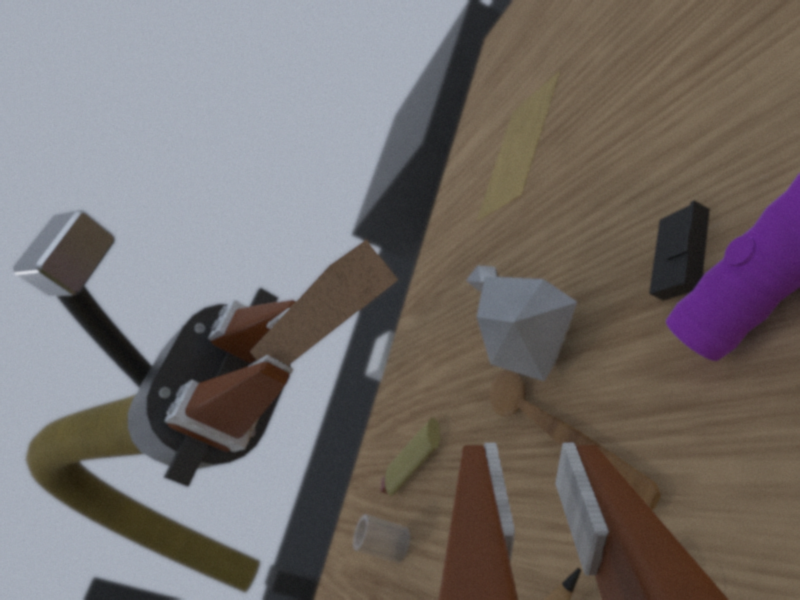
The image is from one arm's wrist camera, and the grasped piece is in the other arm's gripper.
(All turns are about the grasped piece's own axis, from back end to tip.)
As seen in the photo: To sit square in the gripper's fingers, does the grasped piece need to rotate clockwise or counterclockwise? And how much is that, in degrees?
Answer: 27° counterclockwise
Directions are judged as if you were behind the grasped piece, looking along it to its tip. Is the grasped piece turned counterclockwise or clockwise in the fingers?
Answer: counterclockwise
